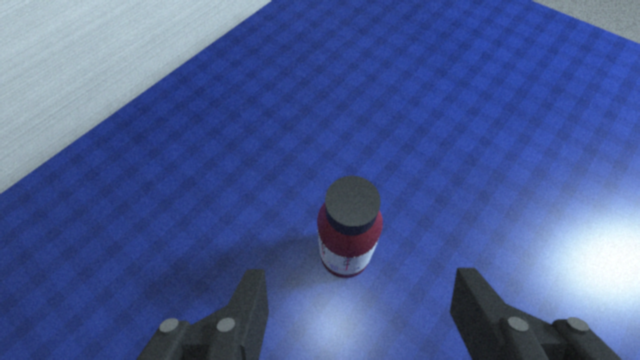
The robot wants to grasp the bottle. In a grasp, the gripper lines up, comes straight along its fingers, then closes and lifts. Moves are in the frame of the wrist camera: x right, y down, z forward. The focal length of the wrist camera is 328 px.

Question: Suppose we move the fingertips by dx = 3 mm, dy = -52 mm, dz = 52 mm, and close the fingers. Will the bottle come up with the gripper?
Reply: No

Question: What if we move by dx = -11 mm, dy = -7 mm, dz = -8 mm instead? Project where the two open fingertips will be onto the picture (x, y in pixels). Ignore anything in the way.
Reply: [228, 278] and [427, 277]

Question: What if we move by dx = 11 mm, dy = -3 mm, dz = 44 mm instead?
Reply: [303, 254] and [437, 252]

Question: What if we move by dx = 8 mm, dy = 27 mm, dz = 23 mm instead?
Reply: [295, 338] and [450, 338]

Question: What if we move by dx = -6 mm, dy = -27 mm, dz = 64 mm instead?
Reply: [275, 202] and [394, 200]

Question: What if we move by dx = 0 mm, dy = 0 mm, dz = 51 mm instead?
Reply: [283, 258] and [411, 257]

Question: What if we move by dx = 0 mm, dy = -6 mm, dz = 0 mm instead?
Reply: [266, 276] and [452, 274]

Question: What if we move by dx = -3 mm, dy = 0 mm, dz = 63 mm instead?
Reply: [279, 252] and [399, 251]
